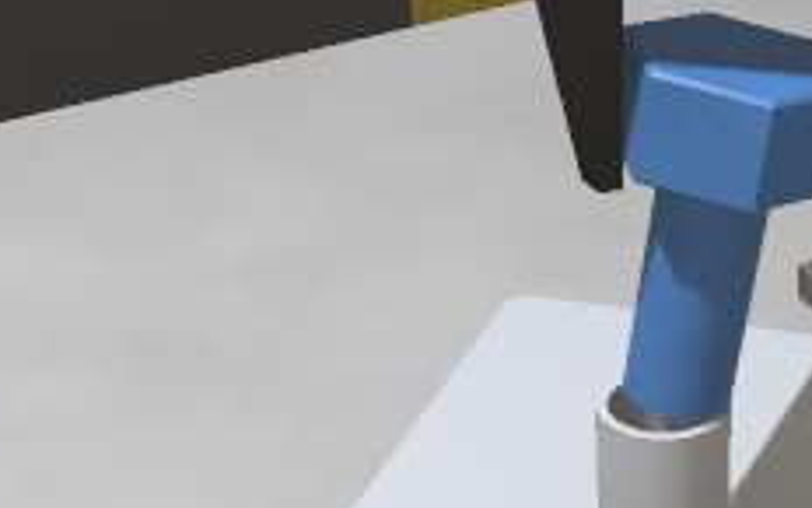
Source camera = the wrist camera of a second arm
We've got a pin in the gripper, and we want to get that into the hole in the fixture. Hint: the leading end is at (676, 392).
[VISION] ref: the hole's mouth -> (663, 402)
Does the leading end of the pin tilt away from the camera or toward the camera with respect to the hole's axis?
toward
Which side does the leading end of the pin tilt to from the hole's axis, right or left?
left
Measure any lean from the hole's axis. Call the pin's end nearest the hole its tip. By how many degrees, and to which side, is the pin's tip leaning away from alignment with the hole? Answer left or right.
9.3 degrees, left
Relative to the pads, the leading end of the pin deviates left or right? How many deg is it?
left, 9.5°
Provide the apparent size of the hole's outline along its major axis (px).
112 px
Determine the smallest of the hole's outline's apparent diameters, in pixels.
58 px
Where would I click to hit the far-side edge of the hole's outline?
(663, 374)
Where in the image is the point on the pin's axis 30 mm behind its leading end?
(725, 126)
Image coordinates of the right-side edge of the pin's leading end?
(730, 400)
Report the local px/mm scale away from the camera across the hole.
4.9
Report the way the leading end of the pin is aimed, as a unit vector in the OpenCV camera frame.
[-0.18, 0.81, 0.56]
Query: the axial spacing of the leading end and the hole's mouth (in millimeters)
1.1 mm
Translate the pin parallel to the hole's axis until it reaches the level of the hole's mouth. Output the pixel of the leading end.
(676, 401)
